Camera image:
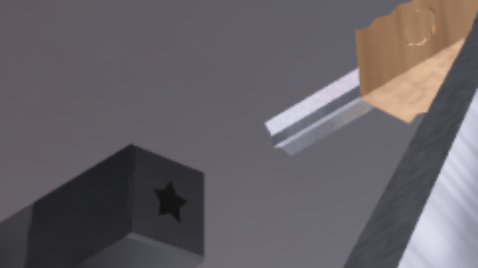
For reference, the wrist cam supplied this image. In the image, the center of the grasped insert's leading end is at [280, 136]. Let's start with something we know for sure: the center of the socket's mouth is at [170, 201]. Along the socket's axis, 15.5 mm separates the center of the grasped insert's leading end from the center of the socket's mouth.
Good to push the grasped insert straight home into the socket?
Yes. It's lined up and straight, so guide it straight in.

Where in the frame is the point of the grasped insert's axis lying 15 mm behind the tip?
[391, 71]

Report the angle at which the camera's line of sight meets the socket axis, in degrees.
51

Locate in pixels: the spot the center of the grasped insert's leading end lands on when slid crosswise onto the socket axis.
[280, 136]

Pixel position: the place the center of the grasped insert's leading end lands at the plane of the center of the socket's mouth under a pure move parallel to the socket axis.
[169, 201]
